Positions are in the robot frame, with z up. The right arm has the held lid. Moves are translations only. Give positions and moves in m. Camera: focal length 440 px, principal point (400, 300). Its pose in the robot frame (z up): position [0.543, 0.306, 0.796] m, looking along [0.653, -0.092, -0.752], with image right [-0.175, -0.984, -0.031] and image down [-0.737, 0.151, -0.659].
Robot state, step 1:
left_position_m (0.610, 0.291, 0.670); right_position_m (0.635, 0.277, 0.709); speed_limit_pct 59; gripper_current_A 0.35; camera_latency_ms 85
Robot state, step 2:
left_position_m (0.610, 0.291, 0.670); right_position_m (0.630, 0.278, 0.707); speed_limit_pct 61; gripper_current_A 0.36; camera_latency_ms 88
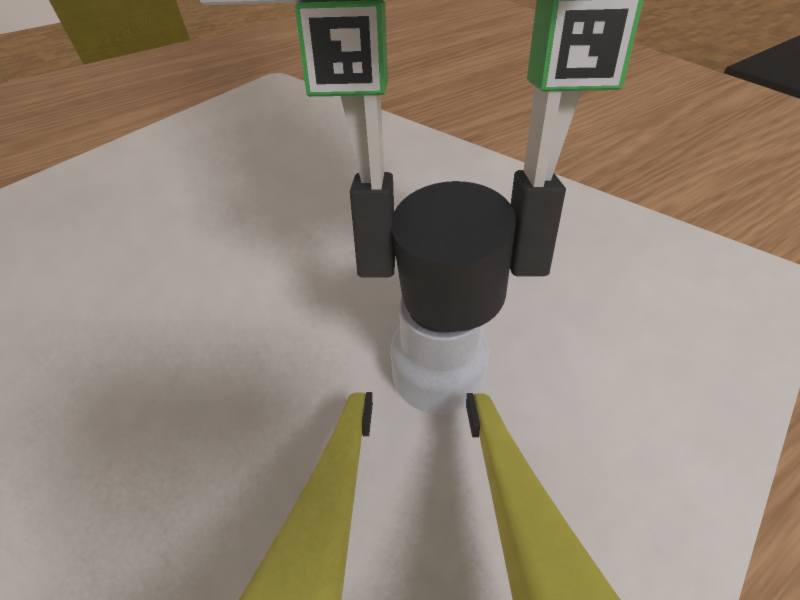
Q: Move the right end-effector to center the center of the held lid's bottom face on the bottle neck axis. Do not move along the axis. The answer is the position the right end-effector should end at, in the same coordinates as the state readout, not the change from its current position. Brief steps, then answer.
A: Now at (0.630, 0.278, 0.707)
Move by (0.001, 0.003, 0.000)
x: 0.630 + 0.001 = 0.631
y: 0.278 + 0.003 = 0.281
z: 0.707 + 0.000 = 0.707
Answer: (0.631, 0.281, 0.707)

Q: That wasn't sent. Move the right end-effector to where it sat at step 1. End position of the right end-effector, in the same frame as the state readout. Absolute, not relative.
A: (0.635, 0.277, 0.709)
